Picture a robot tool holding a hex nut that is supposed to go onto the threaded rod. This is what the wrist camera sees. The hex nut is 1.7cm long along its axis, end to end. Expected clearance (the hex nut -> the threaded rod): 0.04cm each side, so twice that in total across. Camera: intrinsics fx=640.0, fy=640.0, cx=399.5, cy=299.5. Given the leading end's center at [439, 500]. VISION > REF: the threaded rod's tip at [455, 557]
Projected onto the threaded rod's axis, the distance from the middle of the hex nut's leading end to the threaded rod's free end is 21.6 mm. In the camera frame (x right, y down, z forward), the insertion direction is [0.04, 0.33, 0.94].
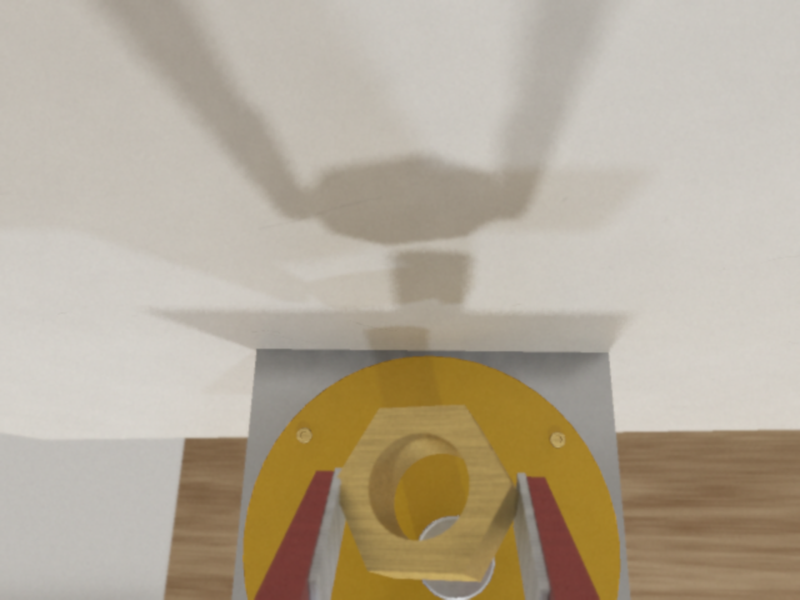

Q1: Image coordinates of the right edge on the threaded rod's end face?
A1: [492, 558]
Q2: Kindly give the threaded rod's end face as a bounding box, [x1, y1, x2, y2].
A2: [418, 519, 492, 598]
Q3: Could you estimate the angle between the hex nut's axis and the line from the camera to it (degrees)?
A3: 18
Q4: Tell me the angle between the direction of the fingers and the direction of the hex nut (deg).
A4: 50
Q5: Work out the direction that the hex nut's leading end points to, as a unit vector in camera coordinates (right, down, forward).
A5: [0.30, 0.45, 0.84]
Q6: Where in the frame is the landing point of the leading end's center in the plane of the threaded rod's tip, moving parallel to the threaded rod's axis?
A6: [438, 503]
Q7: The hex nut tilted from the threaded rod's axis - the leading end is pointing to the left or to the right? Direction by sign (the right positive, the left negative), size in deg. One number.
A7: 15
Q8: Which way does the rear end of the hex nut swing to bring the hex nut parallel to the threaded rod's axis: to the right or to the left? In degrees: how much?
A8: 15° right
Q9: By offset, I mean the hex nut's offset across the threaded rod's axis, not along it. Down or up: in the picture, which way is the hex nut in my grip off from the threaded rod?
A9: up
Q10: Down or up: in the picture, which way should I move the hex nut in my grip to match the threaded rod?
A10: down
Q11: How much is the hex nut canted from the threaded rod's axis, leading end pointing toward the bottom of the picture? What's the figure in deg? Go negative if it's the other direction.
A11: 8
